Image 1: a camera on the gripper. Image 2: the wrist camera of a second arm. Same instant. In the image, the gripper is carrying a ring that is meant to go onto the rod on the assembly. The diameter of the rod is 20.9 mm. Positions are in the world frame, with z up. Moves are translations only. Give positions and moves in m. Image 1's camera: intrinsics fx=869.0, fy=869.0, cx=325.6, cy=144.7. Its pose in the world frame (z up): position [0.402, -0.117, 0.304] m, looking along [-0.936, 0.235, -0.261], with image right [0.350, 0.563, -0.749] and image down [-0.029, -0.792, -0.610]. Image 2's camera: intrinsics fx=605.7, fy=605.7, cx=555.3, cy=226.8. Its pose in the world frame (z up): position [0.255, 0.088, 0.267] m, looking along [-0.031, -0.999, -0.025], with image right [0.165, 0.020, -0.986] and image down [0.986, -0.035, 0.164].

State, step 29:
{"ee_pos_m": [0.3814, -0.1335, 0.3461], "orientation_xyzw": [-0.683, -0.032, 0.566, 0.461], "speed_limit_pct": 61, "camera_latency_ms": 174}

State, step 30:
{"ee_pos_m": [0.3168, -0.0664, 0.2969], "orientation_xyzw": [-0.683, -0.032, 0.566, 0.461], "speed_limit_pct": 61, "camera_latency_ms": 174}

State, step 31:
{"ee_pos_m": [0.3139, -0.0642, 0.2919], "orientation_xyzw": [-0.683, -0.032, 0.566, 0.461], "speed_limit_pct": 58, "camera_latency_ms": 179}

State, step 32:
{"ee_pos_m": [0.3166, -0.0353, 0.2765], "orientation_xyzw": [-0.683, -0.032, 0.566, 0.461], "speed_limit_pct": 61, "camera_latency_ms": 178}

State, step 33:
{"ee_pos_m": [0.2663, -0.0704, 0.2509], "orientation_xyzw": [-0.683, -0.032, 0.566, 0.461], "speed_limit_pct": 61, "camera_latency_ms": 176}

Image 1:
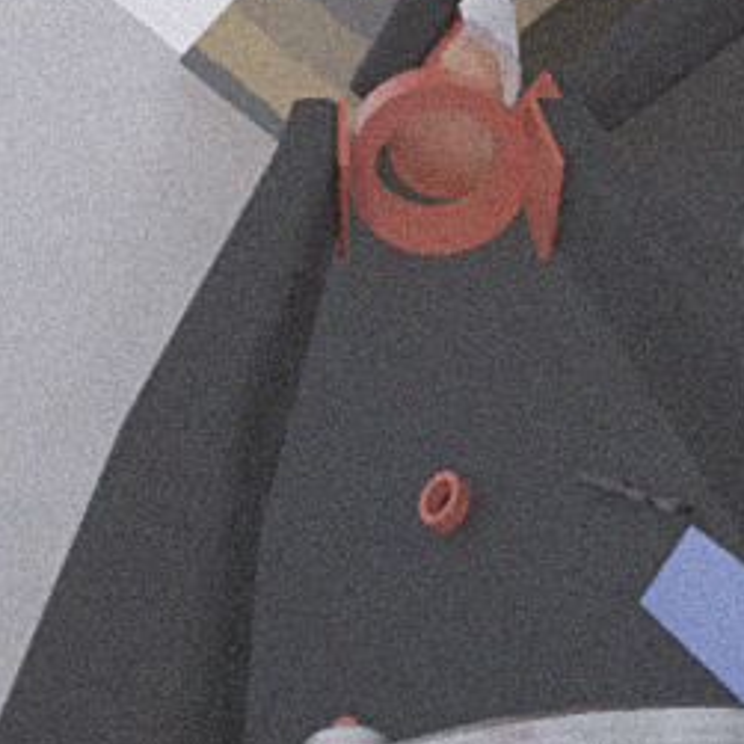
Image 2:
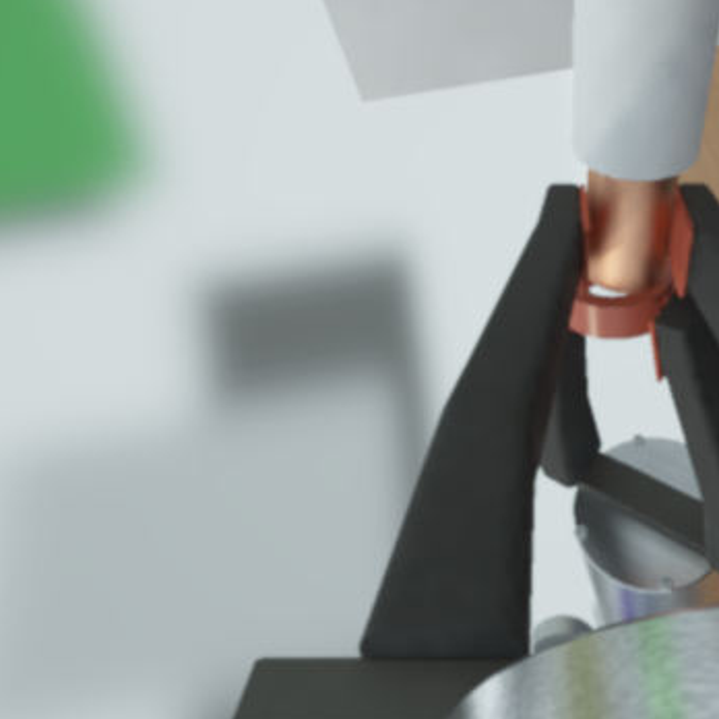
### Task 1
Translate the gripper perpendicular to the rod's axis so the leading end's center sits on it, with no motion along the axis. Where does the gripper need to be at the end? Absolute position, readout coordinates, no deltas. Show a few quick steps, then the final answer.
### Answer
Now at [0.2663, -0.0704, 0.2509]
Move by [0.0010, 0.0008, -0.0019]
x: 0.2663 + 0.0010 = 0.2673
y: -0.0704 + 0.0008 = -0.0696
z: 0.2509 - 0.0019 = 0.2490
So: [0.2673, -0.0696, 0.2490]
